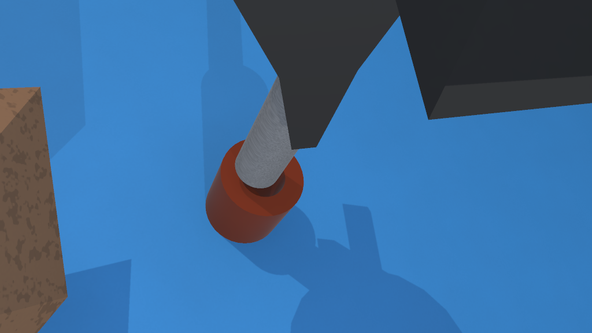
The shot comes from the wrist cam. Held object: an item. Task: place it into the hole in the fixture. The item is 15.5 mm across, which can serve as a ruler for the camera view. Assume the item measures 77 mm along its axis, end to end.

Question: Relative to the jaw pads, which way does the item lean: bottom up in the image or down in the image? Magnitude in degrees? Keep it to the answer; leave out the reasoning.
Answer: down, 2°

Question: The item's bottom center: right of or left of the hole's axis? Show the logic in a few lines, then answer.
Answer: Bottom at (256, 169), hole at (263, 175)
Gap along the axis ≈ 4.2 mm
Pushed straight in, it lands at (253, 175)
Its miss has a component of 10.3 px left
Scale that way ≈ 2.81 px/mm
Offset = 10.3 / 2.81 = 3.7 mm
So: left

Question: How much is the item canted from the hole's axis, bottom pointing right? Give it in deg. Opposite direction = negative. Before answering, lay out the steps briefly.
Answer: Bottom at (256, 169)
20 mm back along its center line: (274, 139)
If it were straight, that would be at (273, 141)
The difference has a component of 0.9 px right
At about 3.2 px/mm, that's 0.9 / 3.2 = 0.3 mm
Its back end leans asin(0.3 / 20) = 1° that way, so its bottom points left
So: -1

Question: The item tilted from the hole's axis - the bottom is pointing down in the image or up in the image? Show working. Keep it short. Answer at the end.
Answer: Bottom at (256, 169)
20 mm back along its center line: (274, 139)
If it were straight, that would be at (273, 141)
The difference has a component of 1.7 px up in the image
At about 2.84 px/mm, that's 1.7 / 2.84 = 0.6 mm
Its back end leans asin(0.6 / 20) = 2° that way, so its bottom points down in the image
So: down
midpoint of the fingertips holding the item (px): (295, 94)
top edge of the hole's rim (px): (264, 155)
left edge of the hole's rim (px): (240, 172)
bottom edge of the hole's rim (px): (262, 196)
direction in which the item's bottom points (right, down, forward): [-0.34, 0.46, 0.82]
